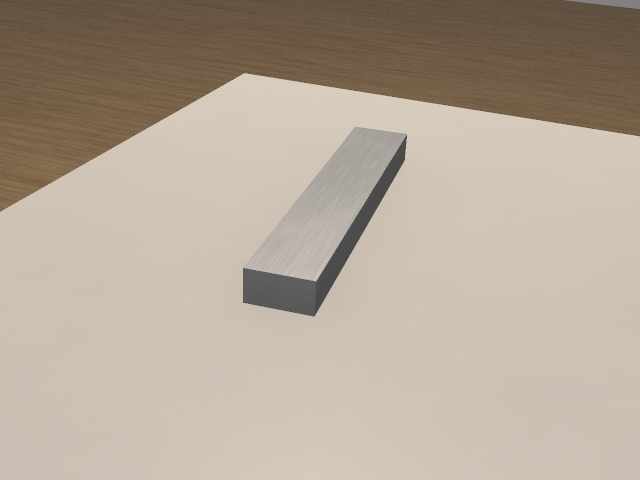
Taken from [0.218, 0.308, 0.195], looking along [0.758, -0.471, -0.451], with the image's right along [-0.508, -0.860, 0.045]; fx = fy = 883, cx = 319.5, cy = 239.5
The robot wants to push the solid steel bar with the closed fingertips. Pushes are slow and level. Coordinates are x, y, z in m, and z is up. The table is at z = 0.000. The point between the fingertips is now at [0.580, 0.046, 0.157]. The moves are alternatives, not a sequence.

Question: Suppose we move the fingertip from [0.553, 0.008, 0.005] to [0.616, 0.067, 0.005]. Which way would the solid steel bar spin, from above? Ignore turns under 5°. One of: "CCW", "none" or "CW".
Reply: CCW

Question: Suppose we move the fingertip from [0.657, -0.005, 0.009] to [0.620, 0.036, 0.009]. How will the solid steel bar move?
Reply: It slides along with almost no turn.

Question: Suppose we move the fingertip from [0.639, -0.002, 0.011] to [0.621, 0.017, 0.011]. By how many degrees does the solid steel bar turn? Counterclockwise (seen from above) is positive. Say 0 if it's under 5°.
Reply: 0
